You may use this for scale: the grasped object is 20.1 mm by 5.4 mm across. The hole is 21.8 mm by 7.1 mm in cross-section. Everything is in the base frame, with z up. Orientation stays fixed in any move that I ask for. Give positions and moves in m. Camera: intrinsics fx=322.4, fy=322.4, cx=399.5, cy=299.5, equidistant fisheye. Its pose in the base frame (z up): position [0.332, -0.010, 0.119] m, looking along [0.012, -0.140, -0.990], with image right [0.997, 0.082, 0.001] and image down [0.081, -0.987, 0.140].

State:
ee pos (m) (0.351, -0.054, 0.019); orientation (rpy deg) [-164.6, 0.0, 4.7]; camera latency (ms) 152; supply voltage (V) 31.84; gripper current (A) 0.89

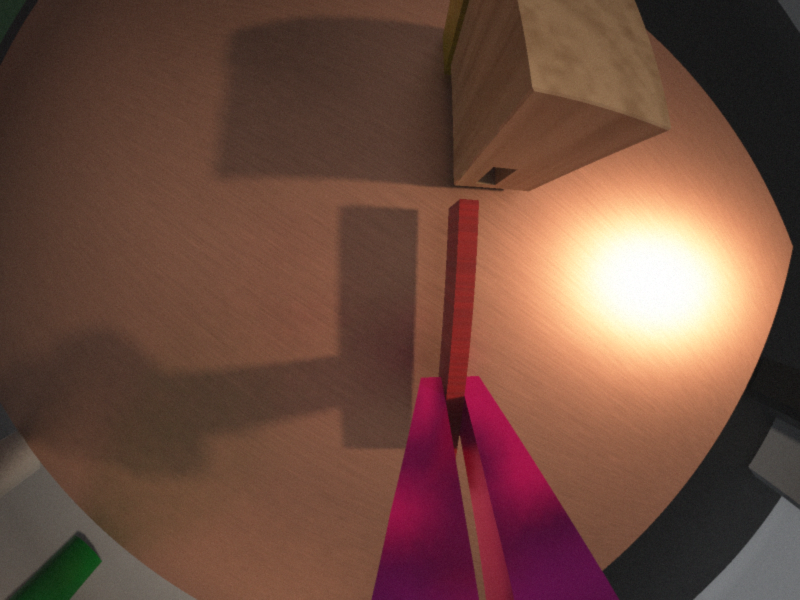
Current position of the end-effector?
(0.351, -0.054, 0.019)
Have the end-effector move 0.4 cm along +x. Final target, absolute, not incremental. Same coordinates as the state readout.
(0.355, -0.054, 0.019)
